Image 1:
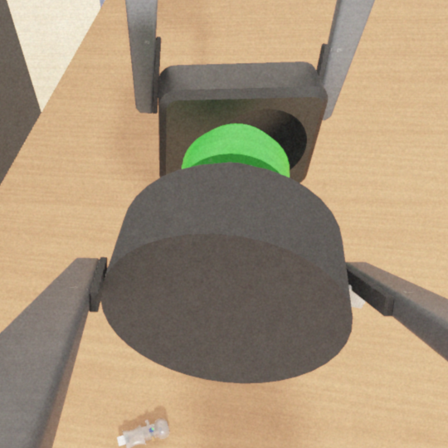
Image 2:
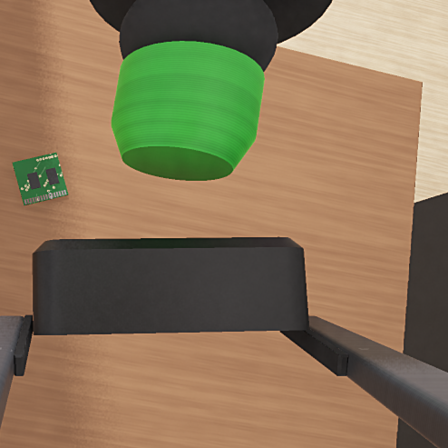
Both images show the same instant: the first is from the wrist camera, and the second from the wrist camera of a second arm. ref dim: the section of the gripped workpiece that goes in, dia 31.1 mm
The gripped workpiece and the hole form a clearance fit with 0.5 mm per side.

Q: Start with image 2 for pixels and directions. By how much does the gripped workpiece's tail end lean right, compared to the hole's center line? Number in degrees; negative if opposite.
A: +11
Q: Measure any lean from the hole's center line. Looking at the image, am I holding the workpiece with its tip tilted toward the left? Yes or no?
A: Yes
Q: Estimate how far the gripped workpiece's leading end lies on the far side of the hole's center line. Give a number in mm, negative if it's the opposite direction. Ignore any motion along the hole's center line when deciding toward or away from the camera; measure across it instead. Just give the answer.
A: -7.9
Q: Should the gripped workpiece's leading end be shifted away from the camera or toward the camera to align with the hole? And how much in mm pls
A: away, 7.9 mm
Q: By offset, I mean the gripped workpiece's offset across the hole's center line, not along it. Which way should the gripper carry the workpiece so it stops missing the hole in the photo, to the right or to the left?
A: It should carry it to the left.
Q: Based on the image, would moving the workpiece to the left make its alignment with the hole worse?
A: No
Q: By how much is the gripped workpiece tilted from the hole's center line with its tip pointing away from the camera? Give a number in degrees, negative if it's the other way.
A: 0
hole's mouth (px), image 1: (259, 148)
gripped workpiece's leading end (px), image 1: (235, 157)
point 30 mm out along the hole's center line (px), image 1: (275, 209)
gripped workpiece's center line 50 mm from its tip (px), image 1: (223, 283)
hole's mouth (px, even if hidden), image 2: (118, 252)
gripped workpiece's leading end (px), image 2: (176, 165)
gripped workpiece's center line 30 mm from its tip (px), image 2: (196, 34)
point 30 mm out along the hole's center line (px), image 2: (114, 127)
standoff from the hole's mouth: 17.5 mm
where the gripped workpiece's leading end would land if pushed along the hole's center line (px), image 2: (179, 244)
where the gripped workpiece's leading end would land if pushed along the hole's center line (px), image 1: (229, 123)
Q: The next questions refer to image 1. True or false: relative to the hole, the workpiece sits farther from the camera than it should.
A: False
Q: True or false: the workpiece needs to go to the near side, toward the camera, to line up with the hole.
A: False
